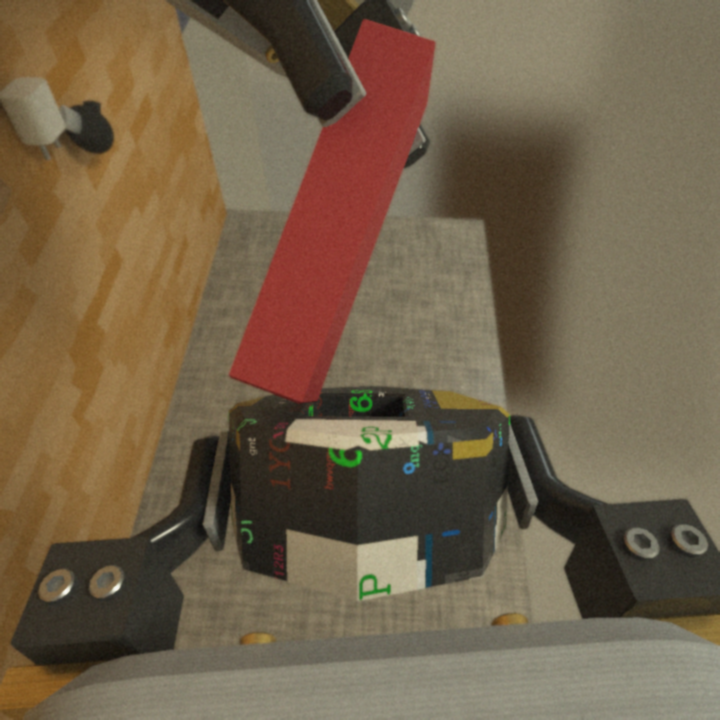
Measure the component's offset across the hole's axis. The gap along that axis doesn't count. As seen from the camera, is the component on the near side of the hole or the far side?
near
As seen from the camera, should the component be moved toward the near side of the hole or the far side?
far
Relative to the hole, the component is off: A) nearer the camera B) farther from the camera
A
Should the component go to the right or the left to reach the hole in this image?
The right
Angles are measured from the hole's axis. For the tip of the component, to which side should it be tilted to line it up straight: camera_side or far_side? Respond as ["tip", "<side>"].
["tip", "far_side"]
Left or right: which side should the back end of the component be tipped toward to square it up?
Left
